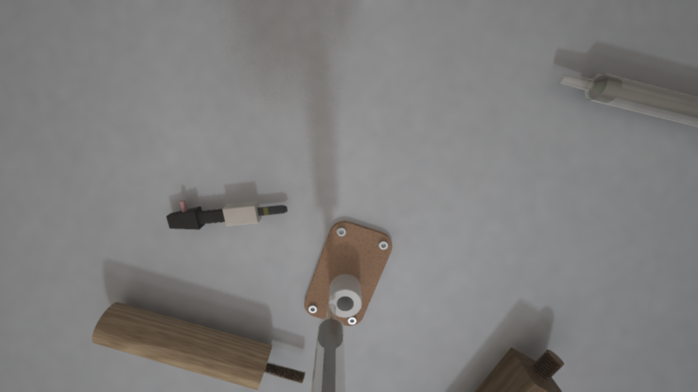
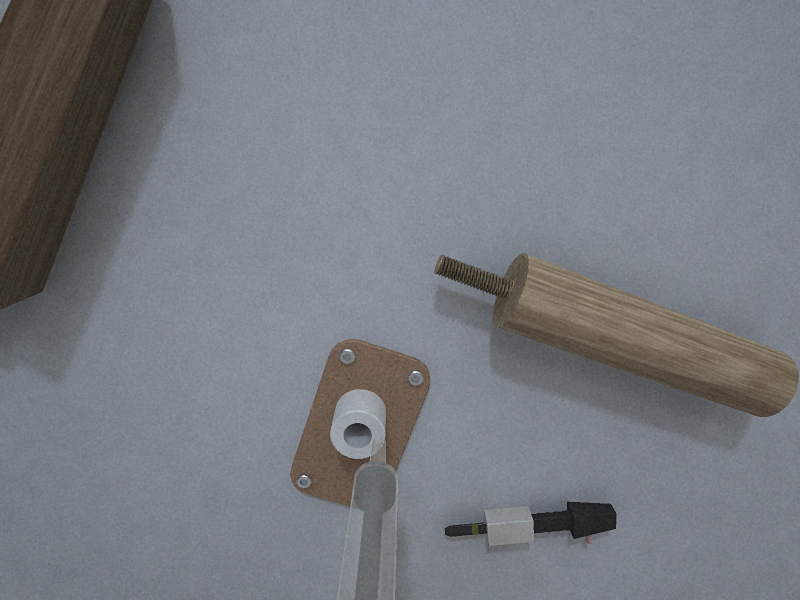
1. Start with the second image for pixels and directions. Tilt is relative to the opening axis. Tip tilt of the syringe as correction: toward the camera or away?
As correction, the tip should be tilted 4° away from the camera.
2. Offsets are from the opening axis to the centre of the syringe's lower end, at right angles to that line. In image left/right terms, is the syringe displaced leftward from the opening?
No
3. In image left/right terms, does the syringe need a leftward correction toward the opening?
Yes
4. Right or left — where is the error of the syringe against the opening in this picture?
Right
